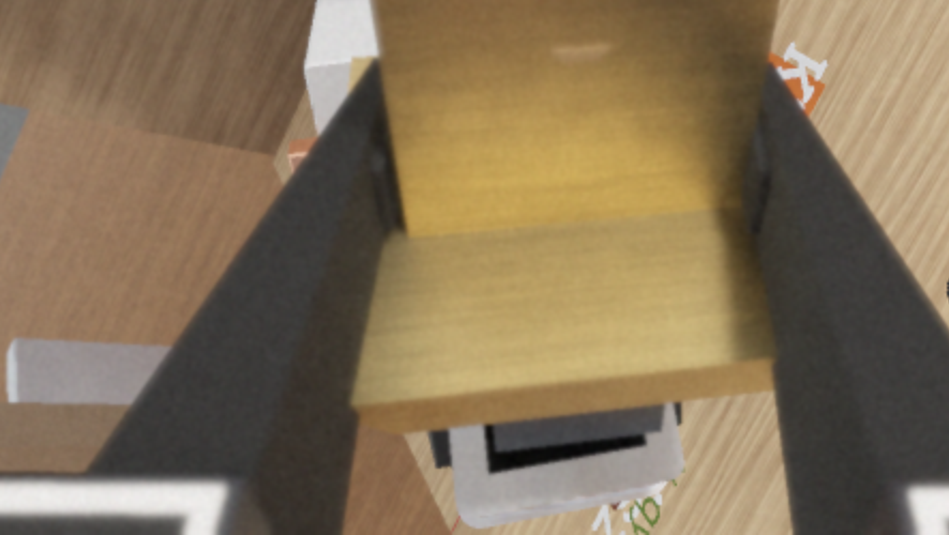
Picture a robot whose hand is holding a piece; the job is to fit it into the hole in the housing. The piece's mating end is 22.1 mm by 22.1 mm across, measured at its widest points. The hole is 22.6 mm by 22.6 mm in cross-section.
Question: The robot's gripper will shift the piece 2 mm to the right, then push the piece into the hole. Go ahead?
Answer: Not yet. That move goes the wrong way. Swing the piece's back end 2° to the right and 22° toward the bottom of the picture, pivoting on its tip. Roll it 3° anticlockwise, as seen from its back end. Shift the piece 2 mm to the left. Then guide it straight in.
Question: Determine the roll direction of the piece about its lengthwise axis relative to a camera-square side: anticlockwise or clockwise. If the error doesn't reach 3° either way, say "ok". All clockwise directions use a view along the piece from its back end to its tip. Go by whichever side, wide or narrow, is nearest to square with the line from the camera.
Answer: anticlockwise
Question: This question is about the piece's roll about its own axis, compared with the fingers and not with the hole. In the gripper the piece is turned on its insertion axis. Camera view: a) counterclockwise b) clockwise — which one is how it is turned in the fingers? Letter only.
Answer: a
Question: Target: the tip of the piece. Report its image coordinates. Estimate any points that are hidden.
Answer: (570, 368)
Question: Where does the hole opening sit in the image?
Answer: (556, 374)
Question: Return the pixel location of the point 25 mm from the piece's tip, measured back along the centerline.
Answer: (571, 262)
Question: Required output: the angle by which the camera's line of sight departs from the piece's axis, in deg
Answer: 29
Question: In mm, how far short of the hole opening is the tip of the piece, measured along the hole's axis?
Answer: Can't tell exactly from nearly end-on: roughly 0 to 14 mm. A side view would settle it.
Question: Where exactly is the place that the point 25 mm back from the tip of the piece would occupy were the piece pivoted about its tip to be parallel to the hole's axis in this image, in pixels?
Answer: (579, 338)
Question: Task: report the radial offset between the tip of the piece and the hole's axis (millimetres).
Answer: 2
